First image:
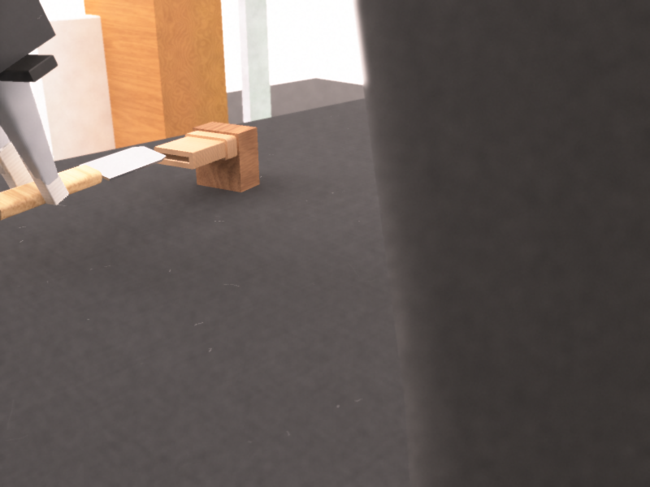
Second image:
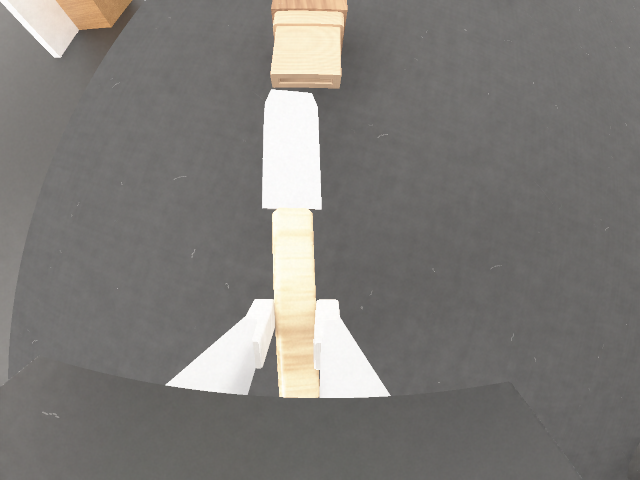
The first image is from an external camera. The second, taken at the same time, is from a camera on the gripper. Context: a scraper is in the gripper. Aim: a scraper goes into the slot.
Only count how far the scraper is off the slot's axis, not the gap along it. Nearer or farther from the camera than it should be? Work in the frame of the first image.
farther
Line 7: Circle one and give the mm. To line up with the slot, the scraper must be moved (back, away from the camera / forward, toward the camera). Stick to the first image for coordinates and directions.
Forward, toward the camera, 4 mm
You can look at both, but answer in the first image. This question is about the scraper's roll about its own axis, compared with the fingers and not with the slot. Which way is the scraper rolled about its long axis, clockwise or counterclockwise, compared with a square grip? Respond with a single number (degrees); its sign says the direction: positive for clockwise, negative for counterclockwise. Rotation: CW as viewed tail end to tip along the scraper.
16
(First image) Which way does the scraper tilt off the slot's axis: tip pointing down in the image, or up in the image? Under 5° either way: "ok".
ok
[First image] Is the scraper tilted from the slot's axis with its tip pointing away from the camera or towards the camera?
Away
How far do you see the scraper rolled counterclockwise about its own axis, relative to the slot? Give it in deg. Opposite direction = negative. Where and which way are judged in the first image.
-13
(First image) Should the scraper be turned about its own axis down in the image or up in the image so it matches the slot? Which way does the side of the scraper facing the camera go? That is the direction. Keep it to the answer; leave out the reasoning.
Up
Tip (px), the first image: (154, 151)
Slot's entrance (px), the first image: (173, 157)
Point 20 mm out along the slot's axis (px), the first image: (153, 164)
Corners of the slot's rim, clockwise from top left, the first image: (159, 153), (188, 158), (188, 162), (159, 157)
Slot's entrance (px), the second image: (305, 81)
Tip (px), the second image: (291, 91)
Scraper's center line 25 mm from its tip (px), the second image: (291, 138)
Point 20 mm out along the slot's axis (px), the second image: (304, 114)
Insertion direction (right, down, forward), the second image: [0.01, -0.99, 0.14]
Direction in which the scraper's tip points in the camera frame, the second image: [-0.04, -0.99, 0.13]
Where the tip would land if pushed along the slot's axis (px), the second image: (292, 73)
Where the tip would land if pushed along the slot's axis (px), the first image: (166, 148)
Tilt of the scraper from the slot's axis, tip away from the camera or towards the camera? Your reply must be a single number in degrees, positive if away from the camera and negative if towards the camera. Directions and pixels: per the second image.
0
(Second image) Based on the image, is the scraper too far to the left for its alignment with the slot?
Yes
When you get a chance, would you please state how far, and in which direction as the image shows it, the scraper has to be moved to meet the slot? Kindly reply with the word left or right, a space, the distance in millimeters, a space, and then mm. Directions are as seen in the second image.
right 6 mm
